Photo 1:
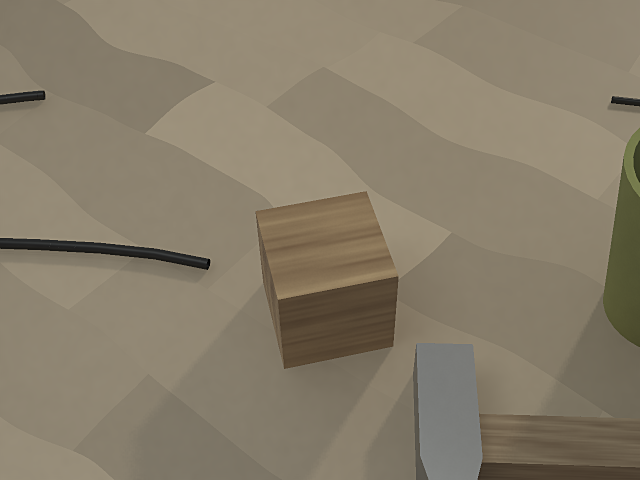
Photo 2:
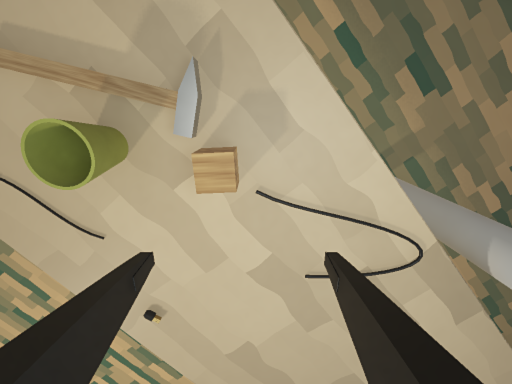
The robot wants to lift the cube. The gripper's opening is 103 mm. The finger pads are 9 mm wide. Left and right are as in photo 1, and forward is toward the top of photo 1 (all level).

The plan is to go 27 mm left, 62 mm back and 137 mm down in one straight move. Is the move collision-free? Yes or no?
Yes
